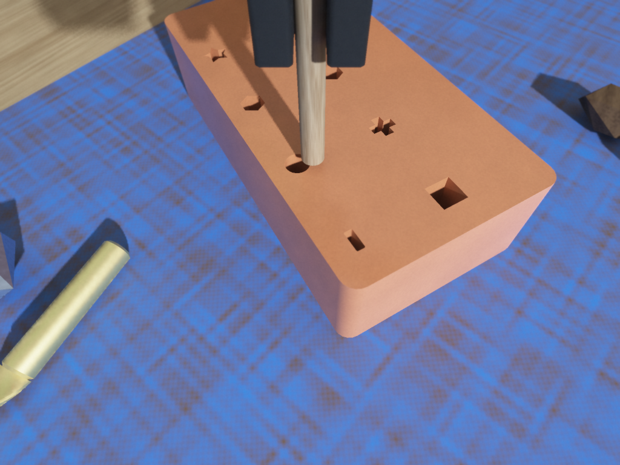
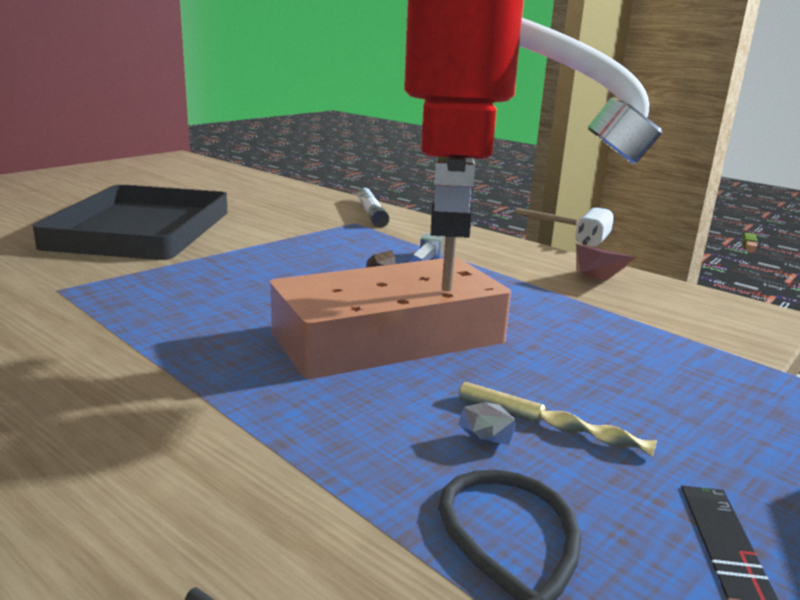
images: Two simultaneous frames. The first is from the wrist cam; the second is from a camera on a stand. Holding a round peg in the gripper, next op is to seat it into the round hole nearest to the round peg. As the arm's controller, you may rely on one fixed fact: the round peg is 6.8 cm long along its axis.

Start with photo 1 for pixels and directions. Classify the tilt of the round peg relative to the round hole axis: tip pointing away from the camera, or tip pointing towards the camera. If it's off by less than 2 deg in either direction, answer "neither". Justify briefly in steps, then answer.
If it were straight, the round peg would be seen about 43° from end-on
It's seen about 43° from end-on
Its tail end leans 43 - 43 = 0°
=> neither
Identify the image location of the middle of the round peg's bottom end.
(312, 156)
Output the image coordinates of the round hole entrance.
(297, 163)
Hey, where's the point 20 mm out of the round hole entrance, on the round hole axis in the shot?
(293, 110)
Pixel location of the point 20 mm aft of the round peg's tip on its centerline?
(311, 102)
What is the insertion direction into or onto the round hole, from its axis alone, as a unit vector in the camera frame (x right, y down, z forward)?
[0.02, 0.54, 0.84]
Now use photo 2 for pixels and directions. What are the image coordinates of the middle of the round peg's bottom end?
(446, 289)
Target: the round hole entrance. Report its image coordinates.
(447, 295)
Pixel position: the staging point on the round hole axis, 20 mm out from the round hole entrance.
(449, 265)
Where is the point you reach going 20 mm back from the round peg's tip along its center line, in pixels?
(449, 259)
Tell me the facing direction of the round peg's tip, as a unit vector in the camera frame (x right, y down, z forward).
[-0.05, 0.92, 0.38]
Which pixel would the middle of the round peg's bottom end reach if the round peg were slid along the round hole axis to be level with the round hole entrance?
(446, 292)
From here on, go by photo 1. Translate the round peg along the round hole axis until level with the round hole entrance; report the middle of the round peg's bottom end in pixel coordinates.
(312, 161)
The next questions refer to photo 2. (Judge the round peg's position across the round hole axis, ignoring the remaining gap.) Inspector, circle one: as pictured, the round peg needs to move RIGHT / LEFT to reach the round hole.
Right
